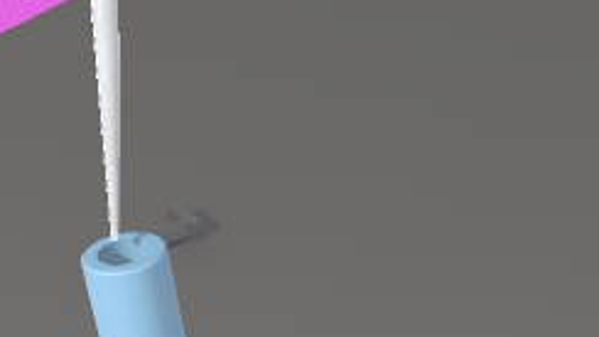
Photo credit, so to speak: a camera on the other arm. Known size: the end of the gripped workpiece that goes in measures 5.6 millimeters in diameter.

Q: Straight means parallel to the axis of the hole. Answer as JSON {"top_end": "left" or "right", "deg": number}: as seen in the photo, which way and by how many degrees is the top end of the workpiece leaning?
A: {"top_end": "right", "deg": 10}

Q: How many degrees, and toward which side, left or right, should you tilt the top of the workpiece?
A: 10 degrees, left

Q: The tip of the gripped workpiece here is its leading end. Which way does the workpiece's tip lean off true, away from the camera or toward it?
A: Toward

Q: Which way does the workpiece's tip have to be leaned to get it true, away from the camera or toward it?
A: Away

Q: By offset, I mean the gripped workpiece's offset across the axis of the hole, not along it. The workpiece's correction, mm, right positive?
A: 0.9 mm

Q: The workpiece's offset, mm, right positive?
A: -0.9 mm
